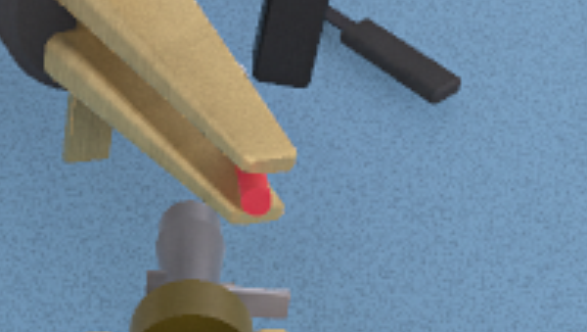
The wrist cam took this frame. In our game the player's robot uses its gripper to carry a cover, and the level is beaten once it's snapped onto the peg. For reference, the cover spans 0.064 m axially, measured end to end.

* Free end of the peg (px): (256, 202)
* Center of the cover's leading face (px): (189, 227)
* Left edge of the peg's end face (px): (241, 204)
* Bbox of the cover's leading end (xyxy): [158, 199, 221, 254]
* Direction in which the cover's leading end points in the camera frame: [-0.02, -0.47, 0.88]
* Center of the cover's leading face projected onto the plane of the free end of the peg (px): (186, 131)
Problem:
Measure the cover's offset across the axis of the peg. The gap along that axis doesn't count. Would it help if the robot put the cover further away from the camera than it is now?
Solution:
Yes
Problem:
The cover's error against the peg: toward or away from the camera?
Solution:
Toward
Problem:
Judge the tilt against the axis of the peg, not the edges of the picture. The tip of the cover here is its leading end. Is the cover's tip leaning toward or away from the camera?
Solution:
It's leaning toward the camera.
